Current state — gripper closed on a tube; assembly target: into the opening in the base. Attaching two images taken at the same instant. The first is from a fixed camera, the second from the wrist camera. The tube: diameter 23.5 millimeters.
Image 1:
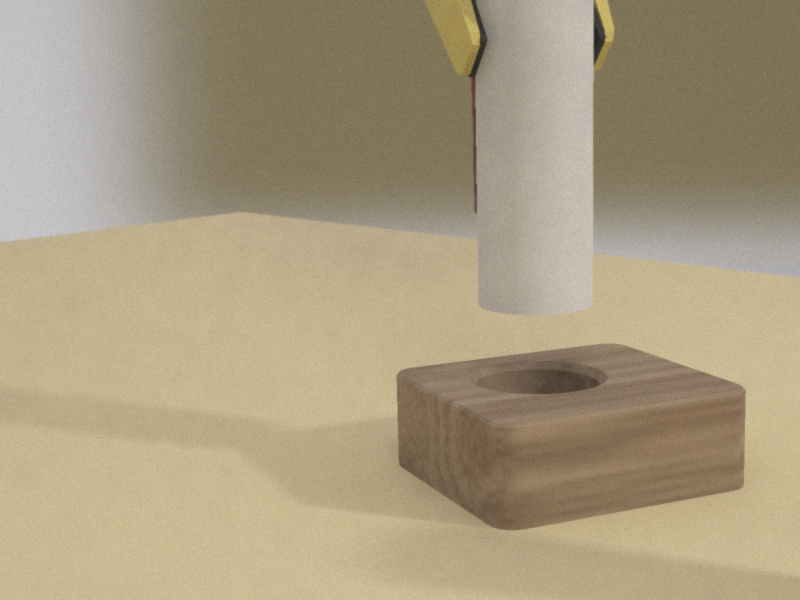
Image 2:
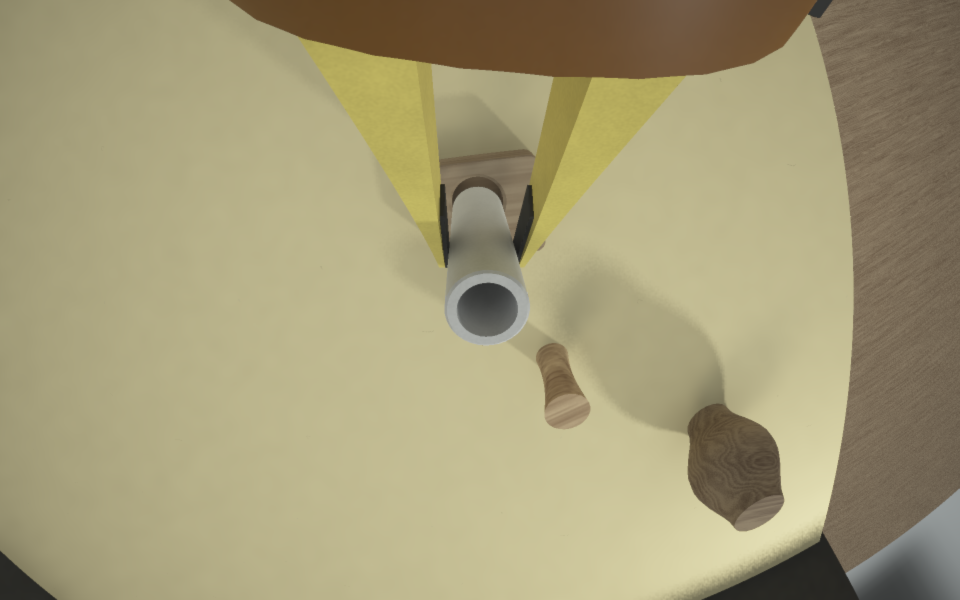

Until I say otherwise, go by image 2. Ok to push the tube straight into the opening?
Yes. It's lined up and straight, so guide it straight in.
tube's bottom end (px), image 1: (535, 303)
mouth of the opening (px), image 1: (537, 376)
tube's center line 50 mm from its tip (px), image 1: (533, 57)
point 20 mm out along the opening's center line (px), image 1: (536, 282)
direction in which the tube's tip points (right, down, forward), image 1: [0.02, 0.98, 0.18]
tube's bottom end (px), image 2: (477, 211)
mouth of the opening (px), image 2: (477, 202)
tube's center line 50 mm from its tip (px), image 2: (481, 249)
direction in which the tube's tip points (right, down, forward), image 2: [0.00, -0.45, 0.89]
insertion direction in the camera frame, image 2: [0.00, -0.45, 0.89]
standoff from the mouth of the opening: 16 mm
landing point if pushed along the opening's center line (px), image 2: (476, 202)
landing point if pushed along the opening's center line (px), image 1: (535, 376)

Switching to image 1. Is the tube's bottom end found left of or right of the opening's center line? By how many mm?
0 mm

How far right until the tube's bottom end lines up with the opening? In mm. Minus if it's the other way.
0
